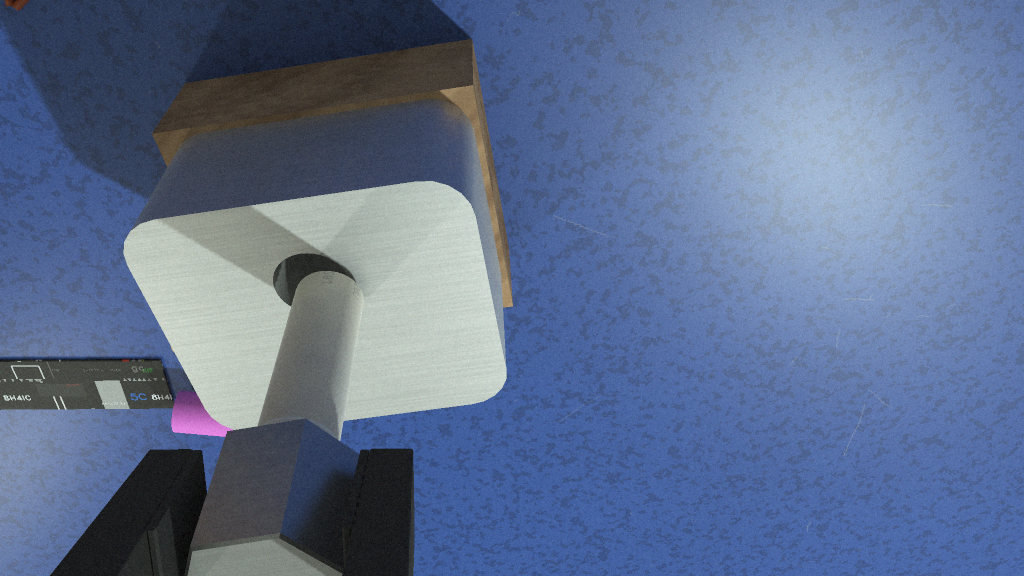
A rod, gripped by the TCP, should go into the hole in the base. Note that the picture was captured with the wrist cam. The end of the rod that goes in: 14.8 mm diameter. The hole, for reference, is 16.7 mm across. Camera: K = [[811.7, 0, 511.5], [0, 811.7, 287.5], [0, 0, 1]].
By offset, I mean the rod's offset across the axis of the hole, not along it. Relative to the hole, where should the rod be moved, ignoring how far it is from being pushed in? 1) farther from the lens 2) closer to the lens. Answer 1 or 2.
2
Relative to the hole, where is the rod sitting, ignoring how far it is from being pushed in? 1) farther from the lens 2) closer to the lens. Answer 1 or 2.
1
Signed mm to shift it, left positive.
4.5 mm
